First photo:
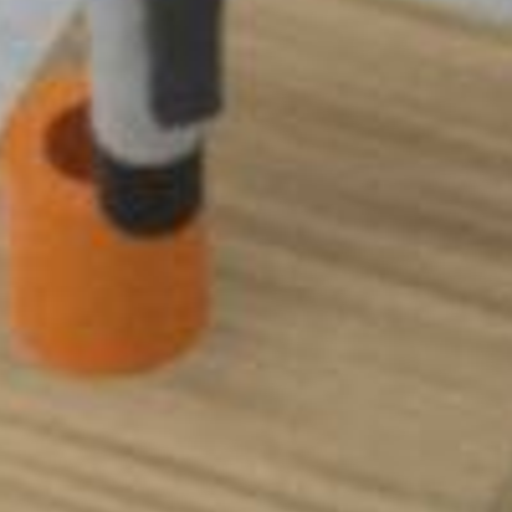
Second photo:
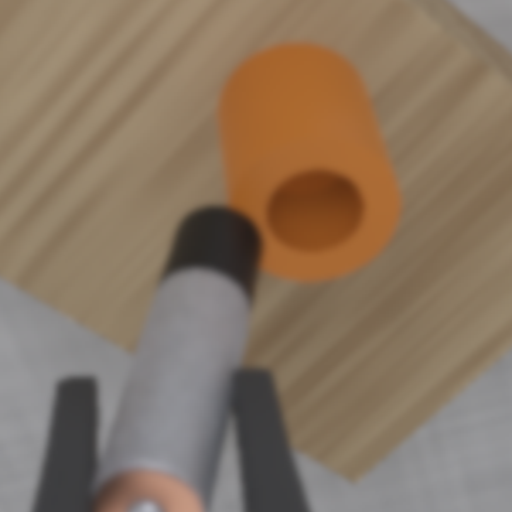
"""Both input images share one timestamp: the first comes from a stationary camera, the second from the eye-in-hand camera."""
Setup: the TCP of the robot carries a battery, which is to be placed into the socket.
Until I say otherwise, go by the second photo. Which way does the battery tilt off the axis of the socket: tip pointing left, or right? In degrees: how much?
right, 10.9°
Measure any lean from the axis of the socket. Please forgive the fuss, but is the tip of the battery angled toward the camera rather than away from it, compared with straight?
No
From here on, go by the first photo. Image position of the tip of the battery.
[150, 194]
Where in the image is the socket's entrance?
[102, 141]
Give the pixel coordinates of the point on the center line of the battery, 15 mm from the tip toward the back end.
[148, 111]
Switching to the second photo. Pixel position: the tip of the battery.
[219, 242]
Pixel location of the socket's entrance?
[315, 211]
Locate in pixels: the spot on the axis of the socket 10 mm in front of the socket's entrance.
[326, 261]
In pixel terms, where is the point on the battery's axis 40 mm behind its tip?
[156, 480]
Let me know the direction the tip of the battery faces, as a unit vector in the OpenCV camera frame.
[0.10, -0.50, 0.86]
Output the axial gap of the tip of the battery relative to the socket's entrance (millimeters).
3.2 mm
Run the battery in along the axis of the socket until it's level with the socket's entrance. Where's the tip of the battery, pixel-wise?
[217, 226]
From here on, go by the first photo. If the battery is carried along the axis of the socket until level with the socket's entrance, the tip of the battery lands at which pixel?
[151, 217]
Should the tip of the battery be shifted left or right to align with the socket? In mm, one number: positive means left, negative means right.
4.4
